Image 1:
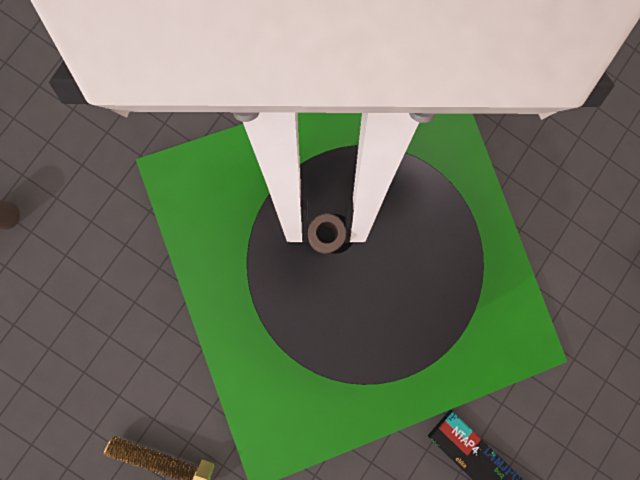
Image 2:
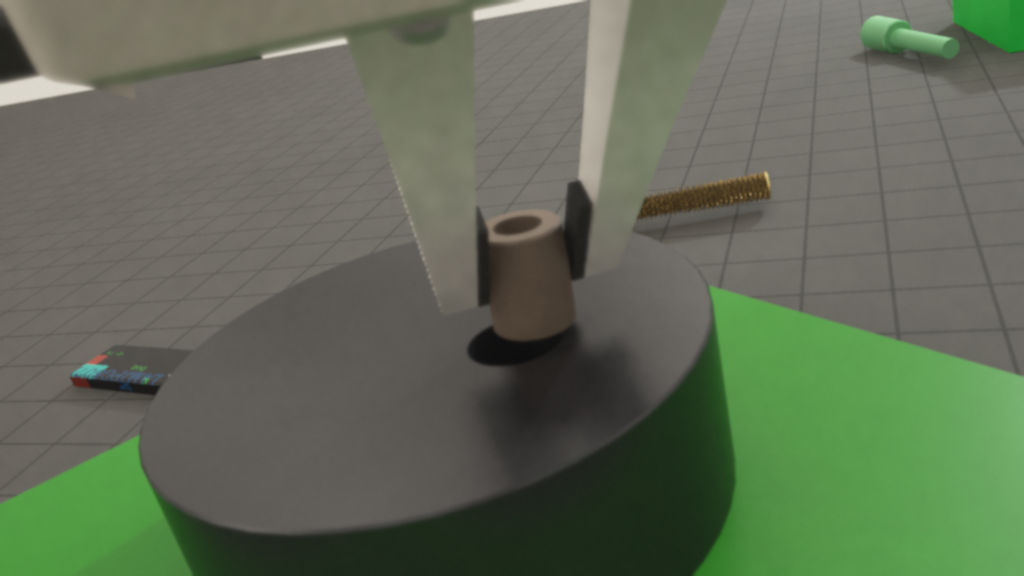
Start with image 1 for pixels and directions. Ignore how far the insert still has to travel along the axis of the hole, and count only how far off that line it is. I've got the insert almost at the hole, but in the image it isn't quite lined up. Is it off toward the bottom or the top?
bottom
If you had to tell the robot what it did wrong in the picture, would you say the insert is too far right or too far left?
I'd say it's too far left.
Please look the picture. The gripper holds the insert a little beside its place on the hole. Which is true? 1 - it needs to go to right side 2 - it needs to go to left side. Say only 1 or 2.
1
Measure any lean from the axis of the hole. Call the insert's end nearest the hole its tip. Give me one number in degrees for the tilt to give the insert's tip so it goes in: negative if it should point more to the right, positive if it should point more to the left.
+2°
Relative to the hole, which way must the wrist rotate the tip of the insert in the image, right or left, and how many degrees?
Left, 2 degrees
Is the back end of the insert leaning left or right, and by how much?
Left, 2°
